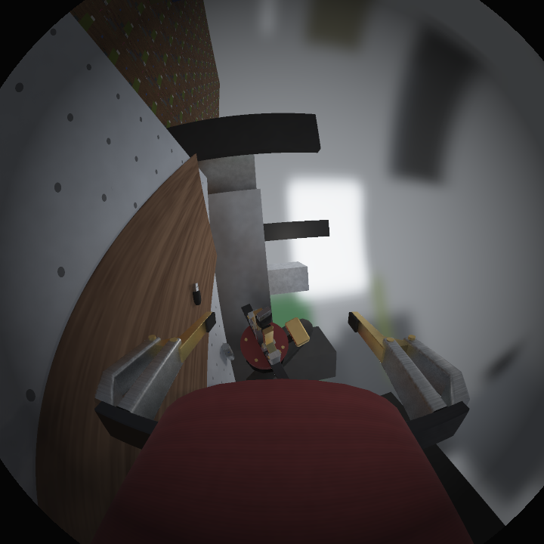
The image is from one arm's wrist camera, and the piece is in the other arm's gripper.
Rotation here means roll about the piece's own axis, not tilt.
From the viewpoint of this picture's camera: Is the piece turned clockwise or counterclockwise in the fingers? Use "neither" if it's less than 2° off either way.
Counterclockwise
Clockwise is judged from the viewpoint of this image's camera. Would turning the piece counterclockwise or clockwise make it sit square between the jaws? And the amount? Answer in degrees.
Clockwise, 10°
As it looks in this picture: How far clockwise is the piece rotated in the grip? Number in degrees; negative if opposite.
-10
